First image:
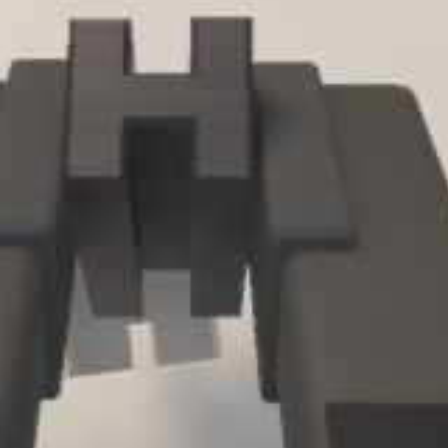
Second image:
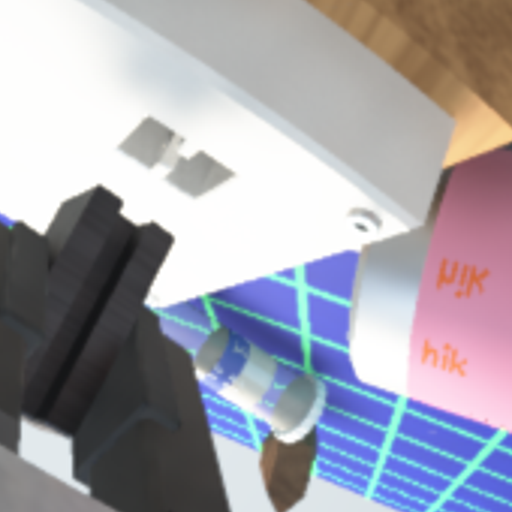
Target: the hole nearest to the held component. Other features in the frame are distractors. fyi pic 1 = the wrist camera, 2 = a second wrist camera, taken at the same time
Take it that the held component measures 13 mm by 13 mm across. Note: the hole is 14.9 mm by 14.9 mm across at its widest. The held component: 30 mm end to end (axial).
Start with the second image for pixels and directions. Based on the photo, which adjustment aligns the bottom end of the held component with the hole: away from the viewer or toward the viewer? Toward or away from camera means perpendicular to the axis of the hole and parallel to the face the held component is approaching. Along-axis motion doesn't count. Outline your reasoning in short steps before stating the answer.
The second image: tip at [118, 216], hole at [173, 161]
The first image: tip at [167, 249], hole at [137, 294]
Let g be the gap along the axis, d the offset away from the second image's camera, and s the offset to the right in the second image
s ≈ -3.2 mm
In the second image it looks 10.1 mm out along the axis: 0.9 g + 0.44 d + 0.01 s = 10.1
In the first image it looks 3.6 mm out along the axis: 0.32 g + 0.93 d - 0.17 s = 3.6
Solving: g = 11.6 mm, d = -0.7 mm
=> Away
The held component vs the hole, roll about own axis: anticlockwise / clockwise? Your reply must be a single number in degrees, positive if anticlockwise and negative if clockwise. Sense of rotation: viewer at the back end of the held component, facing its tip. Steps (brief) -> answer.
Across its tip, its midline runs from [83, 191] to [152, 239]
Matched to the hole, that would run from [81, 193] to [155, 238]
So it's rolled about 8° clockwise
=> -8
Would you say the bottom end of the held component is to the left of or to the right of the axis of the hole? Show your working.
Tip at [118, 216], hole at [173, 161]
Gap along the axis ≈ 11.6 mm
Pushed straight in, it lands at [154, 149]
Its miss has a component of 22.4 px to the left
Scale that way ≈ 7.02 px/mm
Offset = 22.4 / 7.02 = 3.2 mm
=> Left
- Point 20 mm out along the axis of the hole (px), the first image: [127, 218]
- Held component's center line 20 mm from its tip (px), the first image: [162, 158]
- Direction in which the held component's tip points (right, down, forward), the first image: [0.02, 0.40, 0.92]
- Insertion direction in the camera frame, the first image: [0.02, 0.40, 0.92]
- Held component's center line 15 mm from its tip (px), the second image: [68, 310]
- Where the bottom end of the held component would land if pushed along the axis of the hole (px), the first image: [170, 291]
